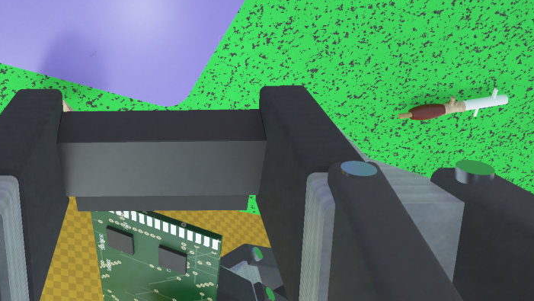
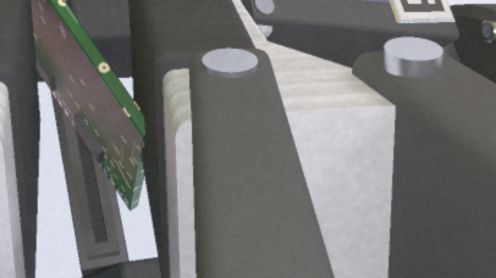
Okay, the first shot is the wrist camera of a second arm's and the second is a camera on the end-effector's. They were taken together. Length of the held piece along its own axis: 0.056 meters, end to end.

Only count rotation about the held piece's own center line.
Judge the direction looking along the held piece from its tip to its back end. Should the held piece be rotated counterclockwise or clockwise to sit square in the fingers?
counterclockwise

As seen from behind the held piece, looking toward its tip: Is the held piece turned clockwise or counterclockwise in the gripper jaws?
counterclockwise

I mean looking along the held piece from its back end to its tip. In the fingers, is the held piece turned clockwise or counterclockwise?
counterclockwise
